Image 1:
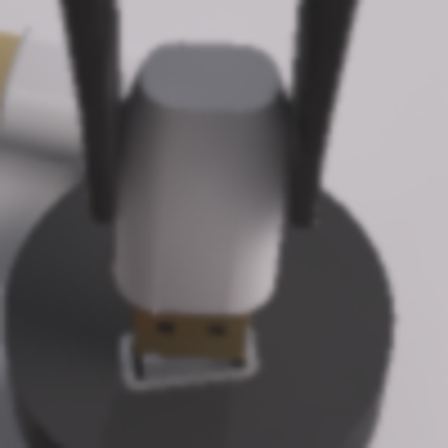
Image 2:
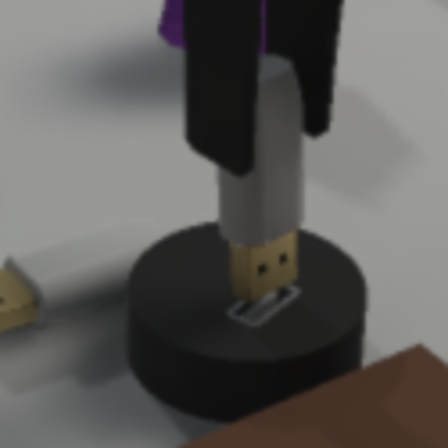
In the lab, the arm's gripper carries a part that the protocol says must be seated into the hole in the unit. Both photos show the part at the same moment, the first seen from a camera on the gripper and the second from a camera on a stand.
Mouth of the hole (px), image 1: [188, 355]
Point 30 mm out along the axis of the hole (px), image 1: [190, 213]
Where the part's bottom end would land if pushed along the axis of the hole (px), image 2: [264, 302]
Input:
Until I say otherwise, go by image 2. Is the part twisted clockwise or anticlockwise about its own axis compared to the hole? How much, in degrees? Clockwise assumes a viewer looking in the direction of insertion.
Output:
9.0° clockwise
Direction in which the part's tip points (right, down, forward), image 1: [-0.04, 0.61, 0.79]
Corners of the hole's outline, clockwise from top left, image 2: [232, 313], [272, 281], [294, 291], [254, 323]
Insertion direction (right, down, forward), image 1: [0.00, 0.49, 0.87]
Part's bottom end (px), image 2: [264, 288]
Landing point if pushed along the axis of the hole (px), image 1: [188, 356]
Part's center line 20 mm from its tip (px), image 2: [261, 186]
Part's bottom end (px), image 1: [188, 342]
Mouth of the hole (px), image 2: [263, 302]
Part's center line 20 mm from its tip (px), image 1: [198, 226]
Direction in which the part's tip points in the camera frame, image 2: [0.07, 0.87, 0.50]
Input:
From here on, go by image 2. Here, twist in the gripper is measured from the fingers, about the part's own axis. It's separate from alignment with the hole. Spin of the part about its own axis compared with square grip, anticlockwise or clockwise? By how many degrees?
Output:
0.1° anticlockwise
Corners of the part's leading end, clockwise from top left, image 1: [132, 322], [245, 327], [245, 362], [131, 357]
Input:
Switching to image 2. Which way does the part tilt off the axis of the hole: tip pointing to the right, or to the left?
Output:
Right
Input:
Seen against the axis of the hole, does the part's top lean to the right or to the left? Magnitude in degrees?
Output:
4.2° left
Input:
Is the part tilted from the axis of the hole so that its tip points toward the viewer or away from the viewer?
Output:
Toward
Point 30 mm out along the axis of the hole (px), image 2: [270, 160]
